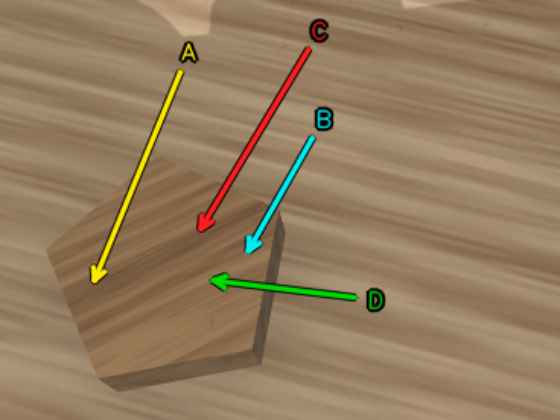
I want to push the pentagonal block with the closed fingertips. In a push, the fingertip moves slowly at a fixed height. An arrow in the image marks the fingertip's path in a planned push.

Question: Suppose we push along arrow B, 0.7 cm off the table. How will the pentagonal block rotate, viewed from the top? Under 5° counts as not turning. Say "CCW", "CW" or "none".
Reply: CW
